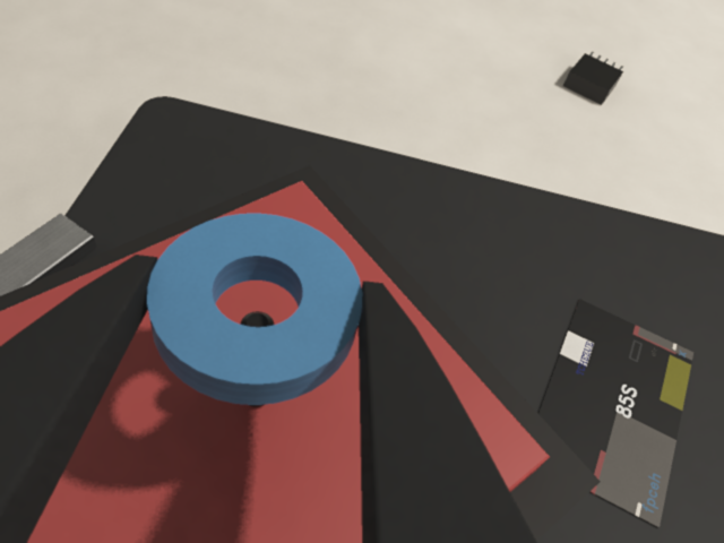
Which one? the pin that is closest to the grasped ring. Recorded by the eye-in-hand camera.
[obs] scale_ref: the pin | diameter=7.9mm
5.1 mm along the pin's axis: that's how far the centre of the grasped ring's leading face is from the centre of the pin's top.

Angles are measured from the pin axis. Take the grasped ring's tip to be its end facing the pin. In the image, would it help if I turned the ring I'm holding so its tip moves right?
Yes
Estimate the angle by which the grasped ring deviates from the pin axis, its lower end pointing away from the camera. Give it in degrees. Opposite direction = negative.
-2.4
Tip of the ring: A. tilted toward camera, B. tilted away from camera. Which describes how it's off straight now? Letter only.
A
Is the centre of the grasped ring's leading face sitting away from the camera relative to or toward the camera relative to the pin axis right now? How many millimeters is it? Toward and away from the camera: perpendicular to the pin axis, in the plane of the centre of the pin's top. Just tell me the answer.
toward, 1.0 mm
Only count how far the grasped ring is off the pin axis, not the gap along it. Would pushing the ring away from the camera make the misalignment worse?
No
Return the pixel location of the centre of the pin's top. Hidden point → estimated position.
(257, 322)
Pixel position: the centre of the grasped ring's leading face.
(256, 314)
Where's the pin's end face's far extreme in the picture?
(257, 313)
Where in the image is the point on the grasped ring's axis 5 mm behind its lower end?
(257, 300)
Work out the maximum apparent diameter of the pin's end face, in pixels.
22 px
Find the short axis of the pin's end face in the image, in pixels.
18 px
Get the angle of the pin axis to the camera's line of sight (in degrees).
31.8°
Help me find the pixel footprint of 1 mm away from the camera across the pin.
3.7
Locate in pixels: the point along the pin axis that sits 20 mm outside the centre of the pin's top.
(257, 270)
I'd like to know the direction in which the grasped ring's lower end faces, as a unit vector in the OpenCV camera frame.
[-0.16, 0.62, 0.77]
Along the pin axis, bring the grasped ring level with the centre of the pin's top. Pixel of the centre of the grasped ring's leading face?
(256, 326)
